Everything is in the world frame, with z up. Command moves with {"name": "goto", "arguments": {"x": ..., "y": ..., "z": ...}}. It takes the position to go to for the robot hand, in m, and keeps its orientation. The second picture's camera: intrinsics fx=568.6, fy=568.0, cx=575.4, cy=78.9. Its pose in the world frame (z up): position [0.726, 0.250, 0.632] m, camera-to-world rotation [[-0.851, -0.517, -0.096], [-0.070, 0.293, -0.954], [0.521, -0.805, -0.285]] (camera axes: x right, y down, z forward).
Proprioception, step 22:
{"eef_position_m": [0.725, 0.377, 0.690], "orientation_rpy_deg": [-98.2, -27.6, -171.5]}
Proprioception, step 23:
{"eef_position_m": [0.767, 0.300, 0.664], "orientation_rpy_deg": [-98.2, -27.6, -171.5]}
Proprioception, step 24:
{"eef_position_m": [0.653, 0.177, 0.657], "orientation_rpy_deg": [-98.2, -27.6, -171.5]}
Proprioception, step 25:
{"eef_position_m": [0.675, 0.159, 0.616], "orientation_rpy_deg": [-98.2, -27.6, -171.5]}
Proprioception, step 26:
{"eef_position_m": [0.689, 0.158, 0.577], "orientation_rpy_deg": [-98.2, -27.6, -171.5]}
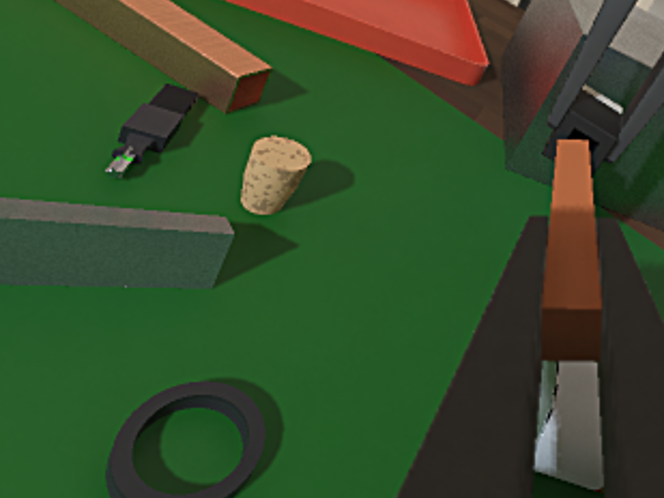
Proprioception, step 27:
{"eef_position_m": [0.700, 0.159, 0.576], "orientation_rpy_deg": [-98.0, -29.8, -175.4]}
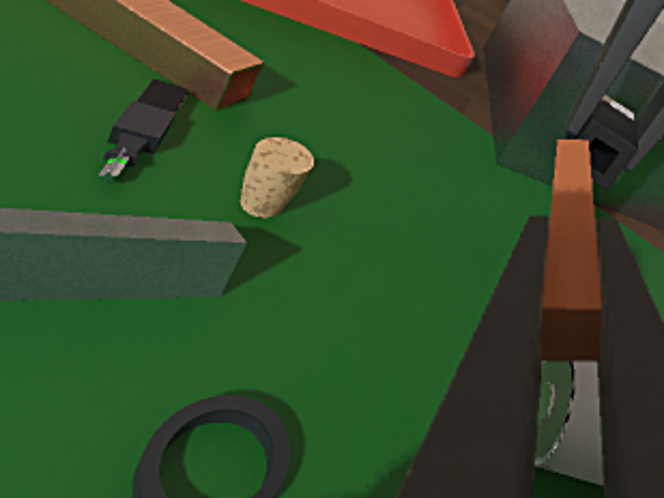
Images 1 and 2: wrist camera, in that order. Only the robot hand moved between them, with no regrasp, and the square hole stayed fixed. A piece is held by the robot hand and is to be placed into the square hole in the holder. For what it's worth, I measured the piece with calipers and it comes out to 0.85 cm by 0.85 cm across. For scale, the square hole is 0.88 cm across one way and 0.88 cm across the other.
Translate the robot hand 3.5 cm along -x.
{"name": "goto", "arguments": {"x": 0.665, "y": 0.159, "z": 0.576}}
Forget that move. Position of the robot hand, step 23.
[0.767, 0.300, 0.664]
